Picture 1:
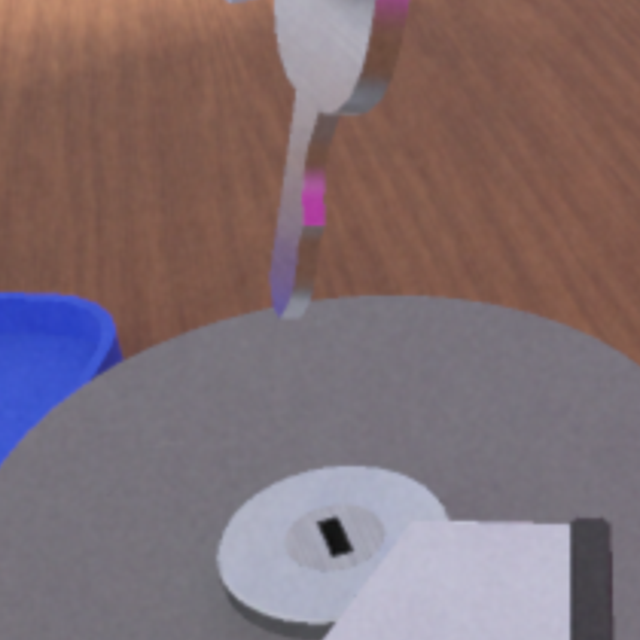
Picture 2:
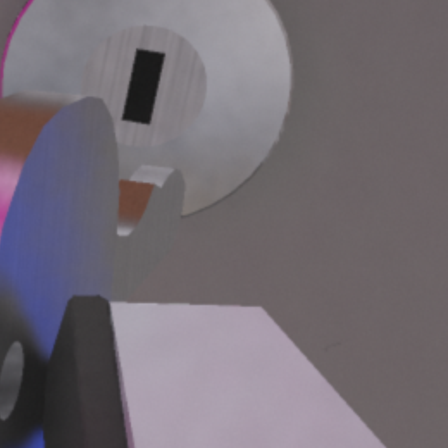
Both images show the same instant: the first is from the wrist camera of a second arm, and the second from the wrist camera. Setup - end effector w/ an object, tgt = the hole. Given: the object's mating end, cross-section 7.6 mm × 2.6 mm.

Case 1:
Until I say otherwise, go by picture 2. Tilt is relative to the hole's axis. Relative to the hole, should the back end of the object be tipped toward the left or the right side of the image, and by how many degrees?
Toward the right side, 16 degrees
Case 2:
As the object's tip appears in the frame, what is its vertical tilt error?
Tip tilted down
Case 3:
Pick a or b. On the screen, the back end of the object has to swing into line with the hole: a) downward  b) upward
a
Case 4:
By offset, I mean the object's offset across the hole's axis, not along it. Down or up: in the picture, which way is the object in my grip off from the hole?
down
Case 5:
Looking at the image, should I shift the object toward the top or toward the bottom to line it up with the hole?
Shift it toward the top of the image.
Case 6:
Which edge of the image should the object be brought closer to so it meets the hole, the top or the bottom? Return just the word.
top
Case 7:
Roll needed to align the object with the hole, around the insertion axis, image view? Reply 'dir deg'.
cw 6
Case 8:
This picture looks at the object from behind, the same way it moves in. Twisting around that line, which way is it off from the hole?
Counterclockwise.
